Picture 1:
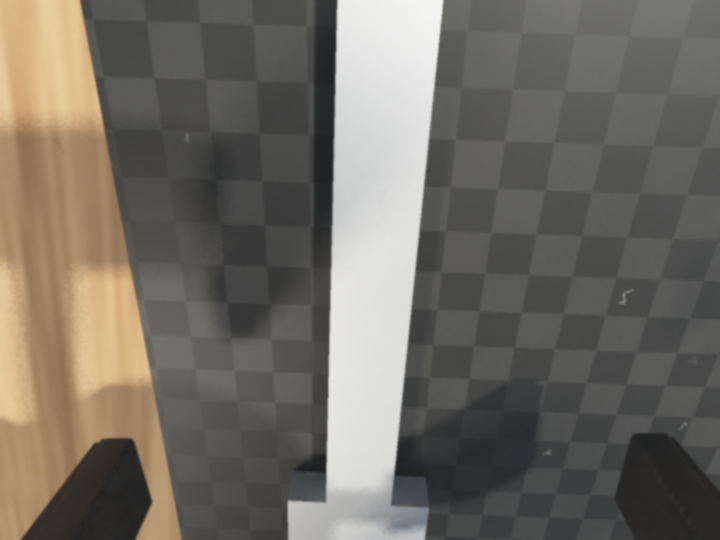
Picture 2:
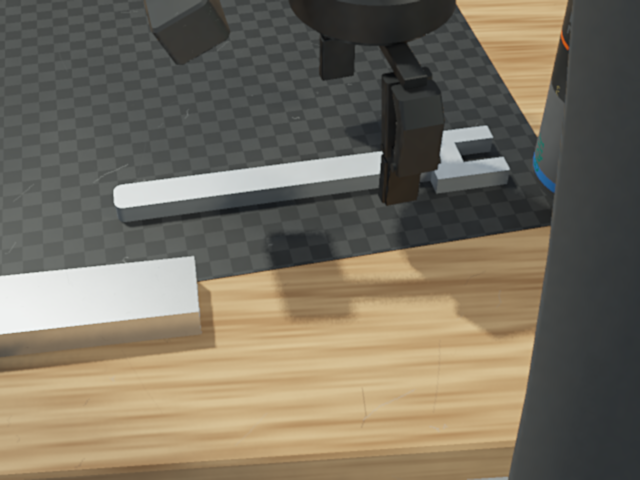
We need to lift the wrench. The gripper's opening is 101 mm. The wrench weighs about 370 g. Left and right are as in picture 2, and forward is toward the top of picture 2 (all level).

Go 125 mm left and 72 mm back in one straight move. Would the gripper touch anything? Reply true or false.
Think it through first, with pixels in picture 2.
Path of the gripper's tip: (365, 131) to (116, 221)
Height above the table: 32 mm to 32 mm
Nothing is in the way.
Answer: false
